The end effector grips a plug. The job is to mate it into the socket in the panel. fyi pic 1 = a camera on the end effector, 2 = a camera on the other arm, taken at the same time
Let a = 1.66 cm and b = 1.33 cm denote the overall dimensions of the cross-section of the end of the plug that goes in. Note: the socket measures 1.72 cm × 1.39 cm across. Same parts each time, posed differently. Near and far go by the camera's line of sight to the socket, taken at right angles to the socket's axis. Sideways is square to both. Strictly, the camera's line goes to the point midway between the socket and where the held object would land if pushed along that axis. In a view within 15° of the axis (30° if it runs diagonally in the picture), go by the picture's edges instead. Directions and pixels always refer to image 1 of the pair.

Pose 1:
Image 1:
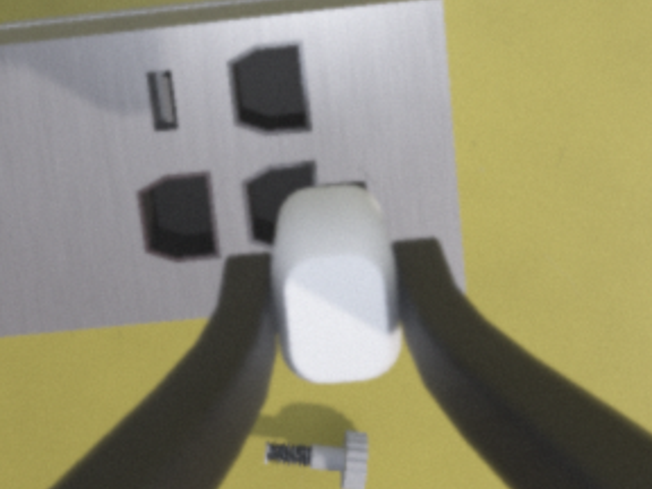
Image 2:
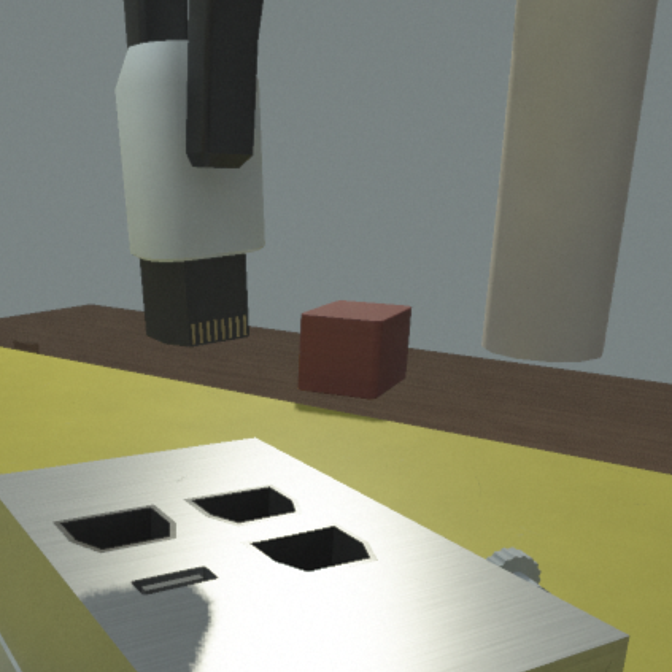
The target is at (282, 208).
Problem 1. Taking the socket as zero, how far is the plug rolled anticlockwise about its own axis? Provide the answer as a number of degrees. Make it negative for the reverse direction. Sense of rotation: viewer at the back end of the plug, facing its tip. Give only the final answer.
-1

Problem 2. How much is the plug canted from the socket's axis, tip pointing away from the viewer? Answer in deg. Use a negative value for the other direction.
5

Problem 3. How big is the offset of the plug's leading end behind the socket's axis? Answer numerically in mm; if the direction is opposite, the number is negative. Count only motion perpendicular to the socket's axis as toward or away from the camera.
-6
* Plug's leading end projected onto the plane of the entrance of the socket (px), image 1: (327, 181)

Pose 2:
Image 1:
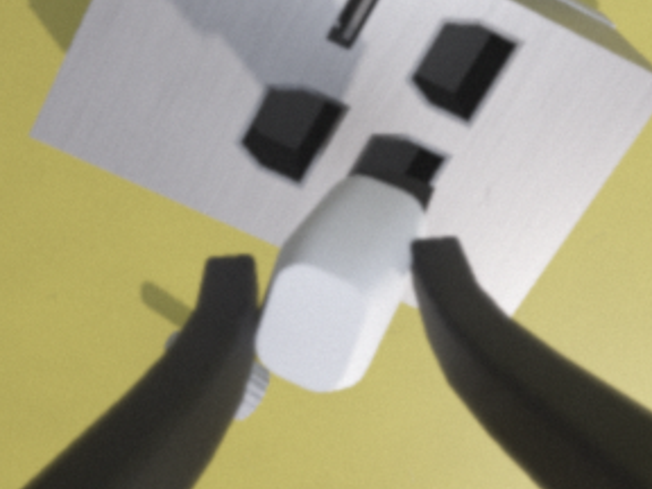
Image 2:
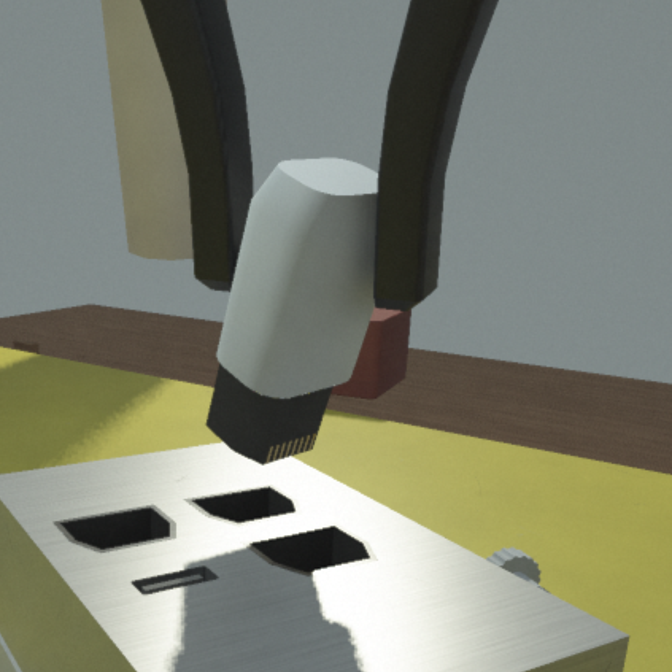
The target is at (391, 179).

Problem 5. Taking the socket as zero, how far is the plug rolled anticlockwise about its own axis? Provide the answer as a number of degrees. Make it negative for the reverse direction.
11

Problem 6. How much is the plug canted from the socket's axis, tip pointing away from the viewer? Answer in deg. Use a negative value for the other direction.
14

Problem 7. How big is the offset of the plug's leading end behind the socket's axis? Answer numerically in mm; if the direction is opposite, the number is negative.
-1
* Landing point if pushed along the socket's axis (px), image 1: (376, 179)

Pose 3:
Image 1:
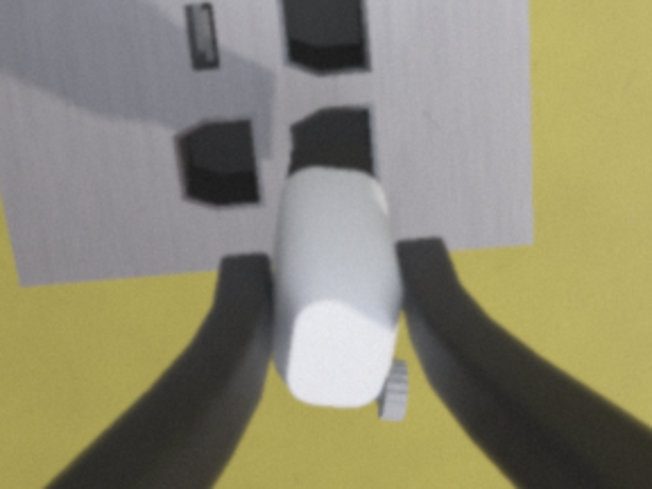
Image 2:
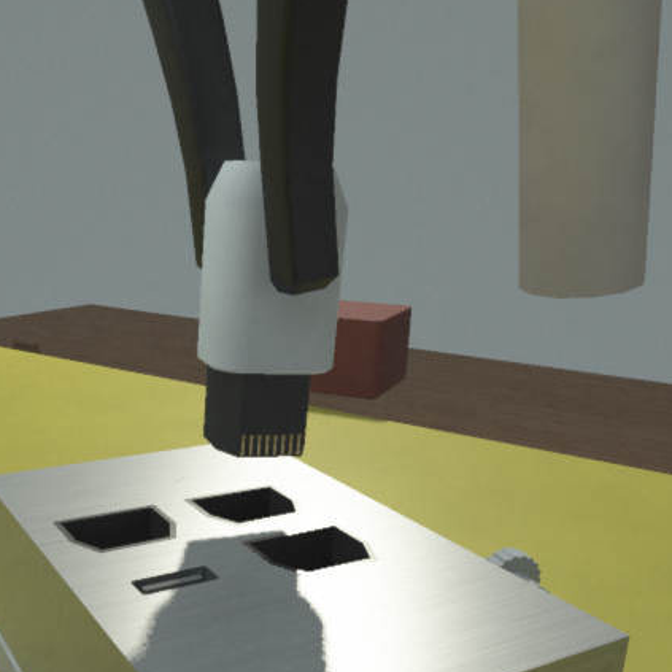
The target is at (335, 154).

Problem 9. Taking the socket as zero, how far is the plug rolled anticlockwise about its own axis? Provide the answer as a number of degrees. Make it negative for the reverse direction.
-12

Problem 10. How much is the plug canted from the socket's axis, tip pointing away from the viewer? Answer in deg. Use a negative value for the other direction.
-3

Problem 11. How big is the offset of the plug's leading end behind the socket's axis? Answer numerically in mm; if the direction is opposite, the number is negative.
0
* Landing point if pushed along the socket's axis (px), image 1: (321, 155)

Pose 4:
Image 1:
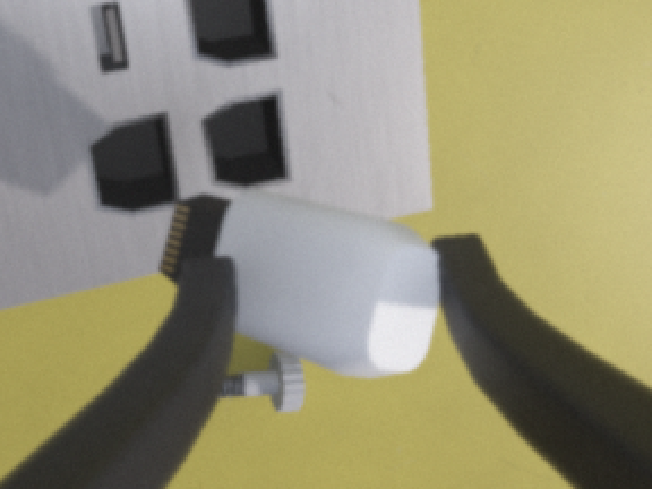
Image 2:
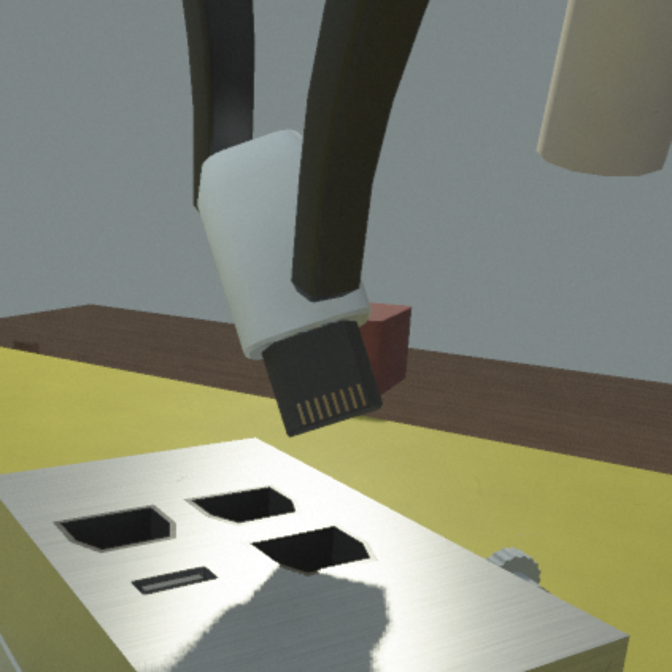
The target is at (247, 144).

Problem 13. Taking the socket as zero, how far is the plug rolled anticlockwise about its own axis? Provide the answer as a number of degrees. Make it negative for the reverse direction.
-32

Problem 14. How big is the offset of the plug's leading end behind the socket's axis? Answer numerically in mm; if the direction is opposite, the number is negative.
3
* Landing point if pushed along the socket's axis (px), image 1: (177, 197)

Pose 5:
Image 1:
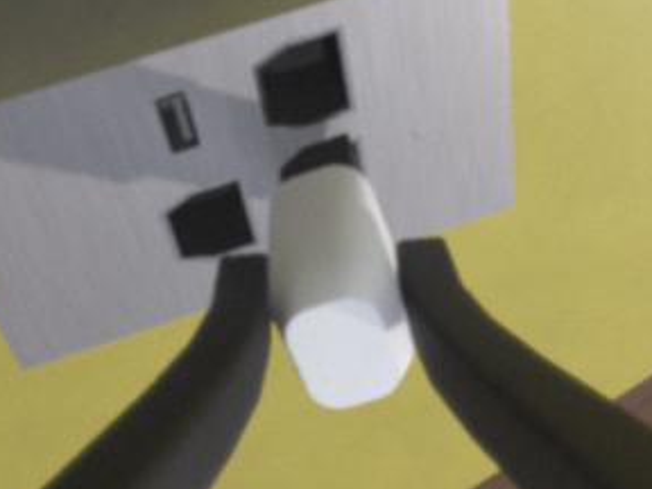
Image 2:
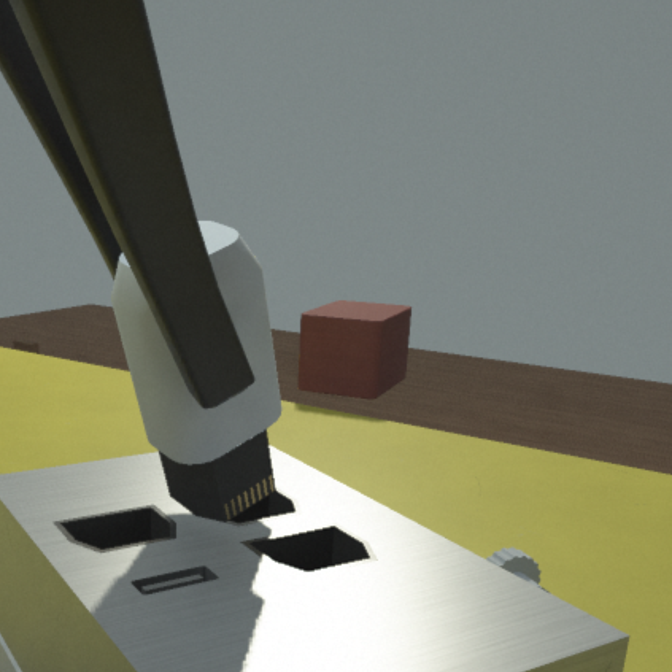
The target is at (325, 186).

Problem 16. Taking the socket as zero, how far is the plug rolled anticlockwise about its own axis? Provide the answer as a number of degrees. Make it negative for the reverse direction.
9

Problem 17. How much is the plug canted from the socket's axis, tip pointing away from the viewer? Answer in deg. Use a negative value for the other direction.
19

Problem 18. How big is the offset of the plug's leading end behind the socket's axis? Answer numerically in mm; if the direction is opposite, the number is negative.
-5
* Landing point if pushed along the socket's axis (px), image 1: (320, 169)

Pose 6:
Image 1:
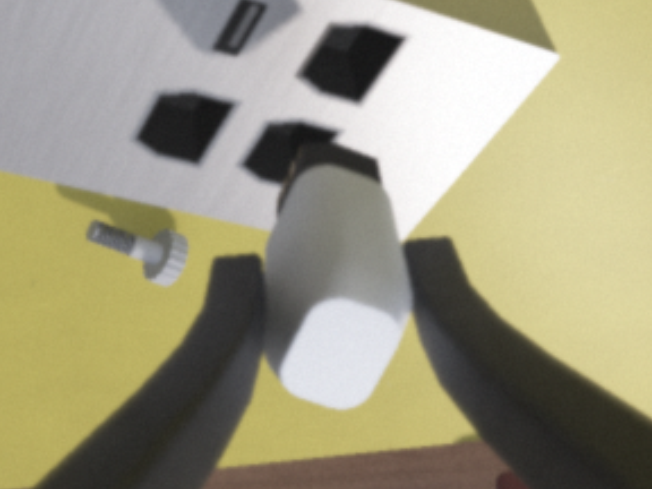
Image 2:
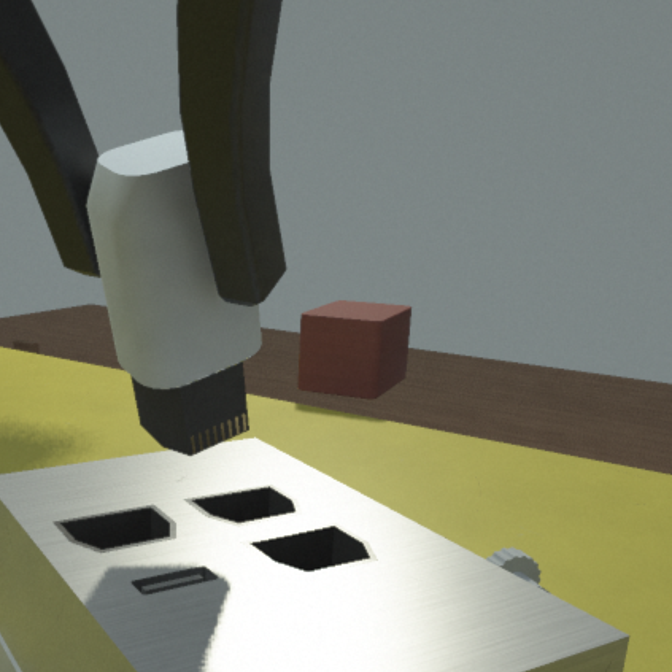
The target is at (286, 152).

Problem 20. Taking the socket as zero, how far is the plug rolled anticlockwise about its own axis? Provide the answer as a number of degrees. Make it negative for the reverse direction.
3

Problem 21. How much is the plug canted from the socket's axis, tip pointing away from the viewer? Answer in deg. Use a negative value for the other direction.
21

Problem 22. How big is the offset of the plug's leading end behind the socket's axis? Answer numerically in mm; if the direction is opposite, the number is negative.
-8
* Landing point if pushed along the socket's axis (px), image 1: (310, 117)
